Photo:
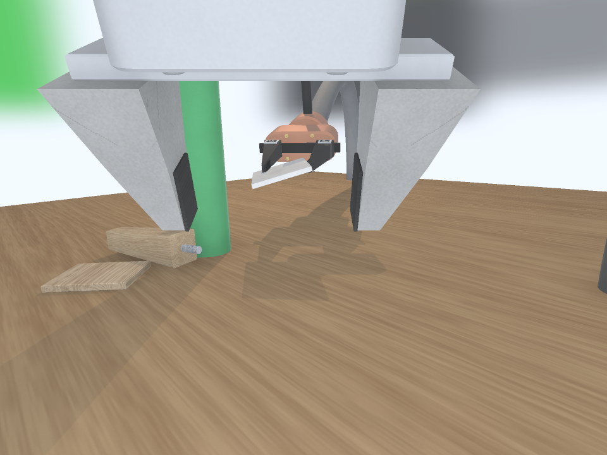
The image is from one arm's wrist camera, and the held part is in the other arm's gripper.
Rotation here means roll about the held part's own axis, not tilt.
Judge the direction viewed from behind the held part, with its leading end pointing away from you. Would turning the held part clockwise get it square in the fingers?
no
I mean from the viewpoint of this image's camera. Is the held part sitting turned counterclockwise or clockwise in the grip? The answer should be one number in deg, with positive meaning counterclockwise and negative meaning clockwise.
+15
